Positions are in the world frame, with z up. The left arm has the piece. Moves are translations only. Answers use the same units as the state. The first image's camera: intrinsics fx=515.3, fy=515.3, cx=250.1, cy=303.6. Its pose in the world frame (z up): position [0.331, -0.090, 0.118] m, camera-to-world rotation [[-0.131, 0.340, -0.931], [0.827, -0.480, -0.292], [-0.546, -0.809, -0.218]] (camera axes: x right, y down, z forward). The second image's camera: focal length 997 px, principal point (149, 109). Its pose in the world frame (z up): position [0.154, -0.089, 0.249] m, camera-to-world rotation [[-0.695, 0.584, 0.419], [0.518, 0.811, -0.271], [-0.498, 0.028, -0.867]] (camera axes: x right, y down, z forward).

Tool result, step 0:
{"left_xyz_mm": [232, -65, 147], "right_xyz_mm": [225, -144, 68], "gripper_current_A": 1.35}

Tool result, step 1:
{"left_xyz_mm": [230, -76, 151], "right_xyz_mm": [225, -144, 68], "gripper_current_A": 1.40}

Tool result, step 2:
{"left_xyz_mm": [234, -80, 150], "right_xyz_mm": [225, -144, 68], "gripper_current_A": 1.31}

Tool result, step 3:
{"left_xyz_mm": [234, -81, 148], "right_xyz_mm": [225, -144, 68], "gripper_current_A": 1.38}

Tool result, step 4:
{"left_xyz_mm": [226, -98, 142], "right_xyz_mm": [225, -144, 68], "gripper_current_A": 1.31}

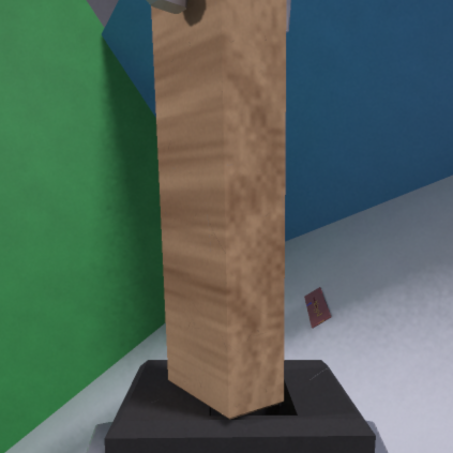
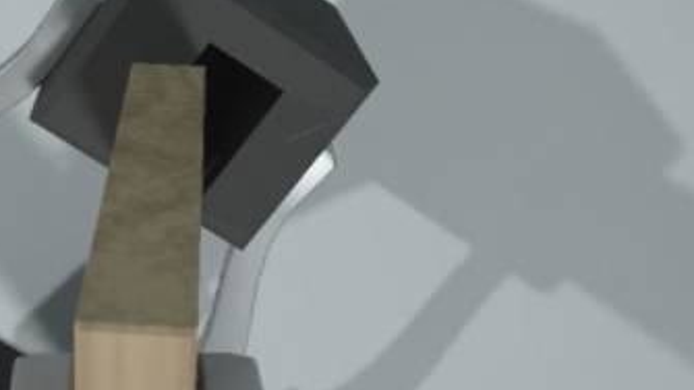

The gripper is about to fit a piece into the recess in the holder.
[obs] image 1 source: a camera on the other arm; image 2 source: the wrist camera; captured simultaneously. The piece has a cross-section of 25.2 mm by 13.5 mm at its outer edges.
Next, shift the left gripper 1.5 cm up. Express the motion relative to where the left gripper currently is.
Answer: [0, 0, 15]

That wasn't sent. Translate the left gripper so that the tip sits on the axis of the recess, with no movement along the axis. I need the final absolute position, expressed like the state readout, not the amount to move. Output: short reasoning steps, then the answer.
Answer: Now at [226, -98, 142]
Move by [-5, 4, -3]
x: 226 - 5 = 221
y: -98 + 4 = -94
z: 142 - 3 = 139
Answer: [221, -94, 139]

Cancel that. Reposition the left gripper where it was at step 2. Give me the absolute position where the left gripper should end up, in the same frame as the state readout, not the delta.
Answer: [234, -80, 150]

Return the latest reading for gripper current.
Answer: 1.31 A
